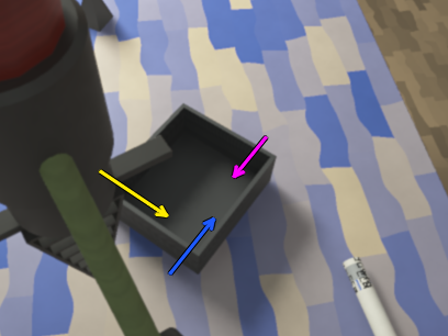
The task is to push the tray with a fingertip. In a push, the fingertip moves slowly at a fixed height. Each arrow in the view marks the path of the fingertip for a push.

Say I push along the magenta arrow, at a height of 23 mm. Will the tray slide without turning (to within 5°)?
No
